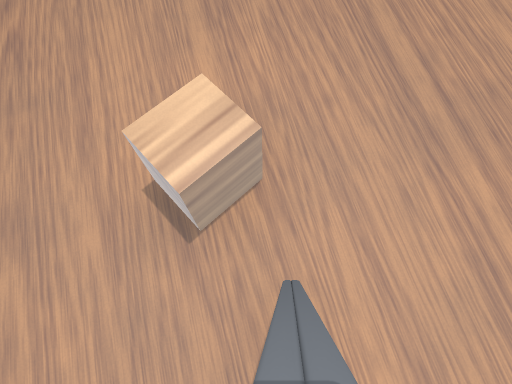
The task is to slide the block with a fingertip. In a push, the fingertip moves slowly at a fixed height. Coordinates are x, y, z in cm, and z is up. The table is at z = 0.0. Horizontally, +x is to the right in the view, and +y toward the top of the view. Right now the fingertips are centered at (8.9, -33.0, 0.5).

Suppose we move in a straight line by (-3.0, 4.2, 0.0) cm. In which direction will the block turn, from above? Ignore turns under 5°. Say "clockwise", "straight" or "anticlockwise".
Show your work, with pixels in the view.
The push goes from (290, 286) to (217, 187).
In the view, it goes mostly up.
The center of mass is at (201, 157). Projected to the push's height, it's at (207, 174).
The push's line passes through the center of mass.
Pushing up, through the center of mass, slides it with almost no turn.
Answer: straight
